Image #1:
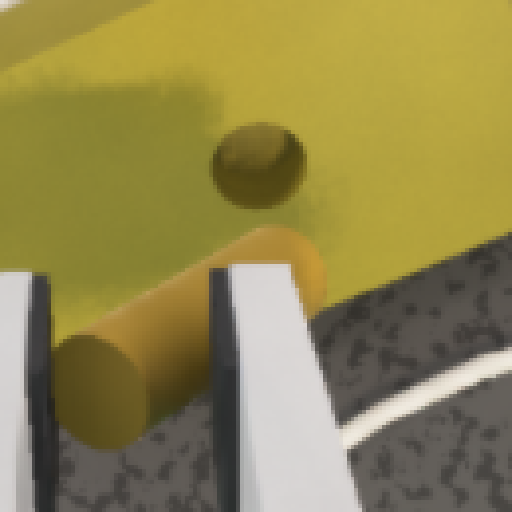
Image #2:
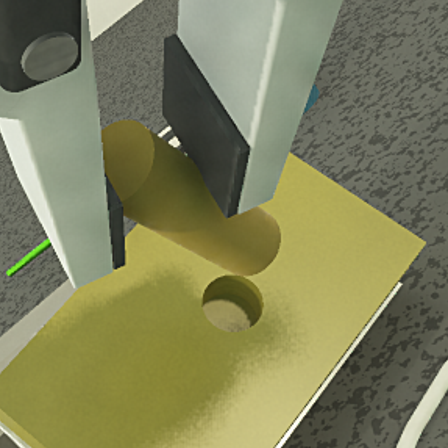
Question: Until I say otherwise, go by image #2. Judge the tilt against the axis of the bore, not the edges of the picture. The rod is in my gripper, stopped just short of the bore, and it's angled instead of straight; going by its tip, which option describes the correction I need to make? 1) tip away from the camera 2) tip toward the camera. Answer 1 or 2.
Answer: 2
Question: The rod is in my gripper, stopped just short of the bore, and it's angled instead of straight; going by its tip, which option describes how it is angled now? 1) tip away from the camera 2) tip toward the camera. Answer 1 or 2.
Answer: 1
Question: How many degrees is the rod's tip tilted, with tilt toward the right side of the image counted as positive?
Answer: 31°
